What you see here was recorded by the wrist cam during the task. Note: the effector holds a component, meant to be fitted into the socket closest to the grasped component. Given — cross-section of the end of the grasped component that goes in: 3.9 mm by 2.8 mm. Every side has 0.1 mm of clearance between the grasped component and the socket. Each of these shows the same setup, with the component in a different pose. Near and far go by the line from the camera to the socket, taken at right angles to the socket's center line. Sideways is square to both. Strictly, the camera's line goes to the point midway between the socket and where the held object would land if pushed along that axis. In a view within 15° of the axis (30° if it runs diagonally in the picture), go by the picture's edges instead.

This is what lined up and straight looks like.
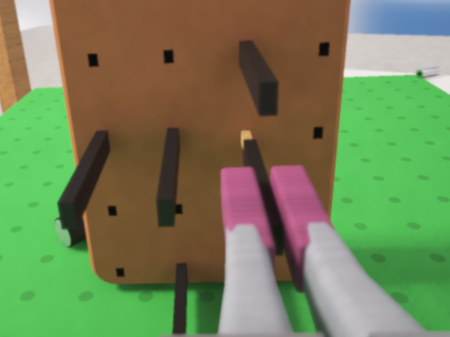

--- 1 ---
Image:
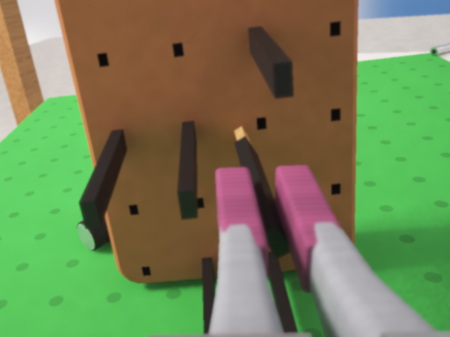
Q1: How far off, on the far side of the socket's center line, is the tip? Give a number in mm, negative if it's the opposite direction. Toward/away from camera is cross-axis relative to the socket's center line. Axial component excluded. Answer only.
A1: 1
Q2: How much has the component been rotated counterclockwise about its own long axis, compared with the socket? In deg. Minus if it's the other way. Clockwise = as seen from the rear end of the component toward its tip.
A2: 26
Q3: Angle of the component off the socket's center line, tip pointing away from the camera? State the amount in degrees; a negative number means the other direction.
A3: -2
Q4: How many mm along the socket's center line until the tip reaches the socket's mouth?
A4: 0 mm

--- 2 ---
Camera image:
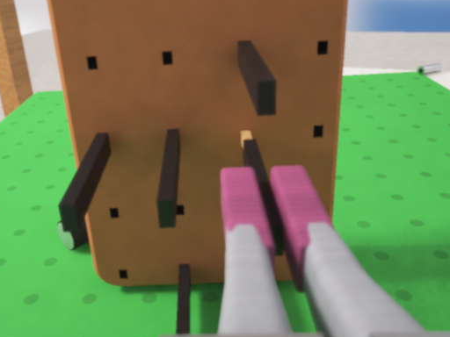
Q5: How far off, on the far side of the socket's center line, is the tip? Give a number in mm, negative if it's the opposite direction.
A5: 0
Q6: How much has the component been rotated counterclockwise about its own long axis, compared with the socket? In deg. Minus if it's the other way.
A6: 0
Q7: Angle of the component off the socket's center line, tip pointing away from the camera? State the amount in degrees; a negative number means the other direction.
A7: 0
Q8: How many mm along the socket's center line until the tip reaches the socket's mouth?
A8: 0 mm

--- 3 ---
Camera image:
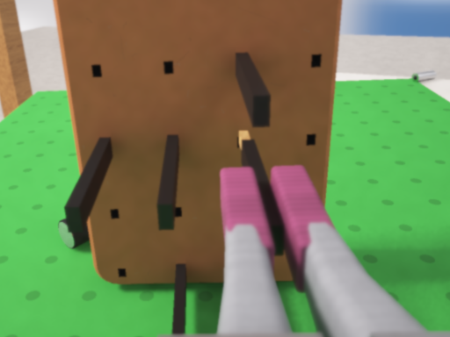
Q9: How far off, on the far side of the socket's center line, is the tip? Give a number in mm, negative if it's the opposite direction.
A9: -5
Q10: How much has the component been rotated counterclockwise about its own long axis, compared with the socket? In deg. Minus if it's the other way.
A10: 0
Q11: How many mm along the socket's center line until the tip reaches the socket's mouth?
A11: 6 mm

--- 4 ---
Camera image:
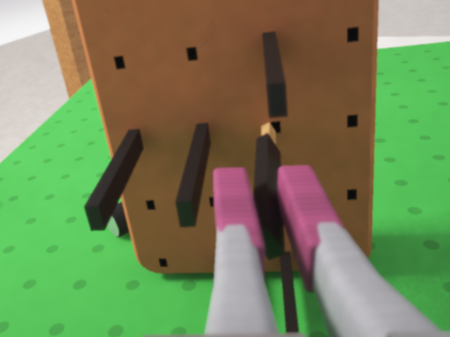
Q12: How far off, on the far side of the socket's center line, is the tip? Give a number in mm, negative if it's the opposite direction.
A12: 0
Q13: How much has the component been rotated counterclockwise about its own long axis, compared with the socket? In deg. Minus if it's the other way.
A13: 26
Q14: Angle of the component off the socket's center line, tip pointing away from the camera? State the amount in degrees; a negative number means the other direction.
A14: 0
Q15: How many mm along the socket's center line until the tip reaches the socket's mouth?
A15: 0 mm

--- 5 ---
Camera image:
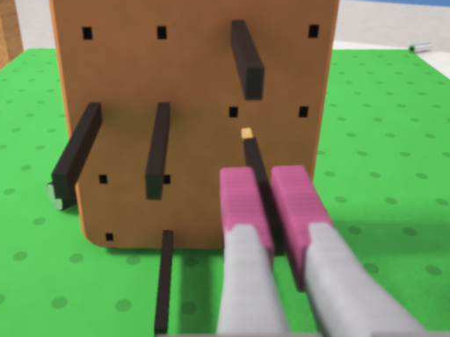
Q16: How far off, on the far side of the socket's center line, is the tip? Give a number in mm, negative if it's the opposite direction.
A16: 5
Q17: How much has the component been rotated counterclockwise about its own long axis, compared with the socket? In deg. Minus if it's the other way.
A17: 8
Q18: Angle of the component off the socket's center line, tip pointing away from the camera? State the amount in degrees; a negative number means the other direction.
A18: 4
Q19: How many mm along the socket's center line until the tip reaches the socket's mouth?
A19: 8 mm

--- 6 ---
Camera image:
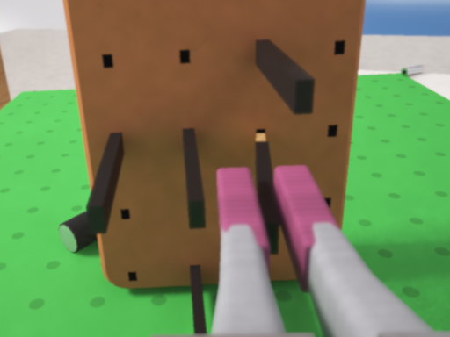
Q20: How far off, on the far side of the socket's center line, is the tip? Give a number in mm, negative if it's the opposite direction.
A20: 1
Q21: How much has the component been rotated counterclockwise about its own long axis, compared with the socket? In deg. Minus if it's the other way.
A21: 0
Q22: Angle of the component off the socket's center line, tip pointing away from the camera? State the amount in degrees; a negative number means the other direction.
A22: 5
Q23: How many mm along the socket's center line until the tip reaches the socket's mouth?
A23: 0 mm

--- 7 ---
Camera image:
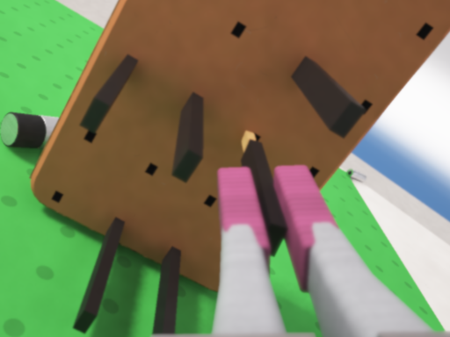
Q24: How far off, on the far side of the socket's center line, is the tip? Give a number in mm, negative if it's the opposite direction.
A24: -1
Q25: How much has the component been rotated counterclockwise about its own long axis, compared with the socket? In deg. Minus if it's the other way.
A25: 12
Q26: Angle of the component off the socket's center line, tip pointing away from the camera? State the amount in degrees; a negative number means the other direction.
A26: 0
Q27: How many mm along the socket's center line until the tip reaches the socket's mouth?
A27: 0 mm
